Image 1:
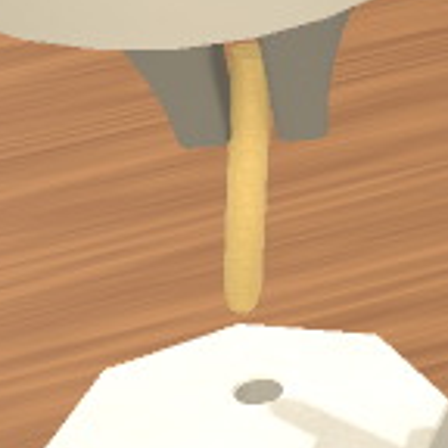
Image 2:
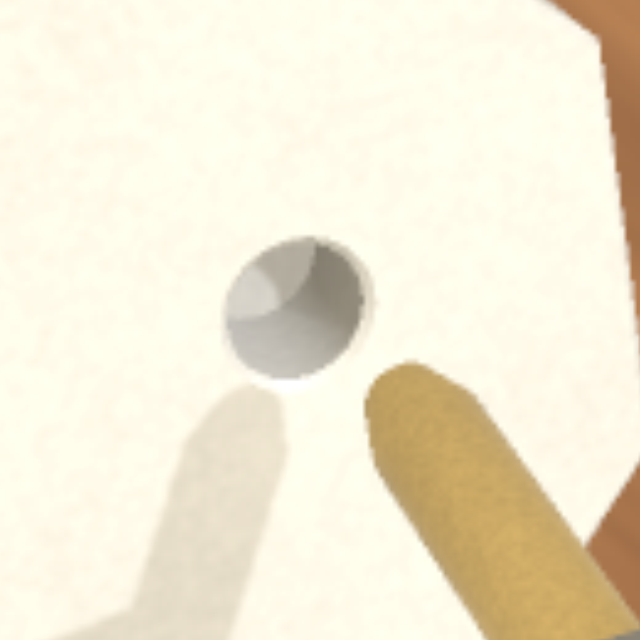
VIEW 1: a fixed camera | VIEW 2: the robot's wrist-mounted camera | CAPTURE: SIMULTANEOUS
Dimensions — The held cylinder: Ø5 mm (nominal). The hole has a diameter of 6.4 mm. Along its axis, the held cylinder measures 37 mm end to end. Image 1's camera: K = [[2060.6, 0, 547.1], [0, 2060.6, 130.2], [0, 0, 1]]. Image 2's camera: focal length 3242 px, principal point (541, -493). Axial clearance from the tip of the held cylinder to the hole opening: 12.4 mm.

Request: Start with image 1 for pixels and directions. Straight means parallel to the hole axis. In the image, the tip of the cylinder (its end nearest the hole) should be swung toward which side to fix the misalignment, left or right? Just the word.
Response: right
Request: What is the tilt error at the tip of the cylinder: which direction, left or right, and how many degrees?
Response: Left, 8.1°
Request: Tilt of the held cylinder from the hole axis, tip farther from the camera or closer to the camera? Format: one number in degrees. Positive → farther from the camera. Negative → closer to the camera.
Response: 2.6
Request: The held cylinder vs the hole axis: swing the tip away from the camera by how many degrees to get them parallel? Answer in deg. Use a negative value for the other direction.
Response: -2.6
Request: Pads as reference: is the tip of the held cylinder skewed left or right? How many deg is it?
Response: left, 8.3 degrees
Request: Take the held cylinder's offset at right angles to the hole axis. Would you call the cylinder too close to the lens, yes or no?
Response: No
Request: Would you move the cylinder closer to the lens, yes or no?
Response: Yes
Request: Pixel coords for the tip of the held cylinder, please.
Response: (242, 305)
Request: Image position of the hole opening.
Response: (258, 389)
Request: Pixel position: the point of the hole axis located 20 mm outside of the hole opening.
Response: (242, 259)
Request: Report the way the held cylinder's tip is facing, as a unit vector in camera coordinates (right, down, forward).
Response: [-0.10, 0.89, 0.45]
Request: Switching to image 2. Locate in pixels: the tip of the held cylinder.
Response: (402, 398)
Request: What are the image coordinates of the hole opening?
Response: (298, 315)
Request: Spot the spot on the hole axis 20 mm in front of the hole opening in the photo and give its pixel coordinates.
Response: (452, 509)
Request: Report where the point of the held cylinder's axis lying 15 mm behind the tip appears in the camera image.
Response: (547, 611)
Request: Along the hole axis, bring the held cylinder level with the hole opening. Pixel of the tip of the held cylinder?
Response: (310, 286)
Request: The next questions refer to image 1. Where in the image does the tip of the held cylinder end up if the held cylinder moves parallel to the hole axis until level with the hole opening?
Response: (252, 385)
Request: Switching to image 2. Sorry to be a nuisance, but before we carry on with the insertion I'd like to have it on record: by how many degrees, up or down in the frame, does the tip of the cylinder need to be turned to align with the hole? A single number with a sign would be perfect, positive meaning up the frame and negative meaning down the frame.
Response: -8.2°
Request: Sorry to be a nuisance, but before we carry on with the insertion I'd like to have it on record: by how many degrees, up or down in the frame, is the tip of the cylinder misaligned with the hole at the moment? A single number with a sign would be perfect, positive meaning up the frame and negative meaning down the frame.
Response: +8.2°
